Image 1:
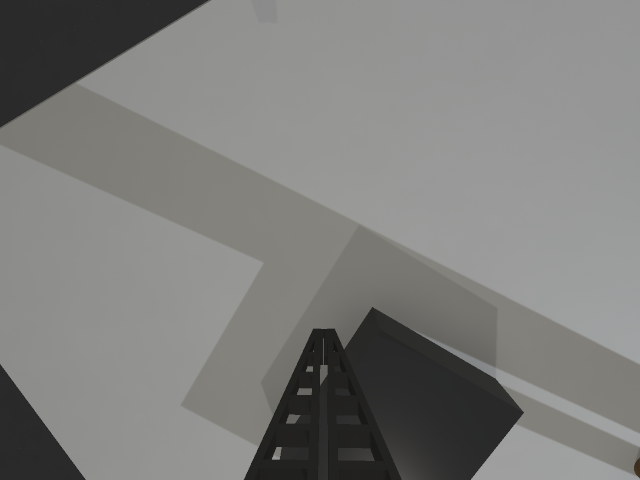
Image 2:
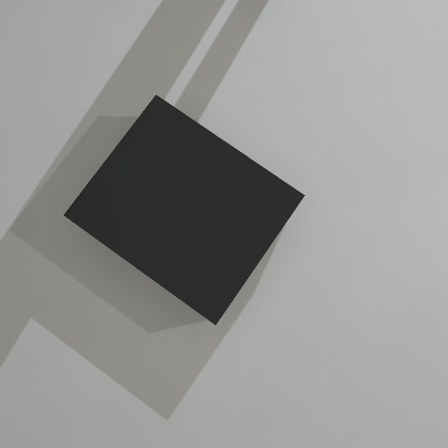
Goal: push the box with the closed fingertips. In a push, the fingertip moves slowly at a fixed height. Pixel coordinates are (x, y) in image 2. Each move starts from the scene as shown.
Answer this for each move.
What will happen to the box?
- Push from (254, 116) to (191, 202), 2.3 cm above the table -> It slides along with almost no turn.
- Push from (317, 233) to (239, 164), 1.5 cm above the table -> It slides, and turns counterclockwise by about 25° (seen from above).
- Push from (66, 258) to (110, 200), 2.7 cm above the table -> It slides, and turns clockwise by about 15° (seen from above).
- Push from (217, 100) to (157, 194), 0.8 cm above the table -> It slides, and turns counterclockwise by about 25° (seen from above).
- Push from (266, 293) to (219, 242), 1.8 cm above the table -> It slides along with almost no turn.
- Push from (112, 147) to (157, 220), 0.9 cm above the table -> It slides, and turns counterclockwise by about 20° (seen from above).
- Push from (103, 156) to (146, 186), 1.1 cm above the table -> It slides along with almost no turn.
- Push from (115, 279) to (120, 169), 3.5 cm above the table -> It slides, and turns clockwise by about 30° (seen from above).
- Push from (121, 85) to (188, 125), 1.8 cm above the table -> It slides, and turns clockwise by about 15° (seen from above).
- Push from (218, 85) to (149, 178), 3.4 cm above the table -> It slides, and turns counterclockwise by about 25° (seen from above).
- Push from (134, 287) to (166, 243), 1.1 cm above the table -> It slides along with almost no turn.
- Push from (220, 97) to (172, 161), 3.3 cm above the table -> It slides, and turns counterclockwise by about 15° (seen from above).
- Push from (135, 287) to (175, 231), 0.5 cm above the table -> It slides along with almost no turn.
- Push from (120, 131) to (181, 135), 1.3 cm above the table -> It slides, and turns clockwise by about 20° (seen from above).
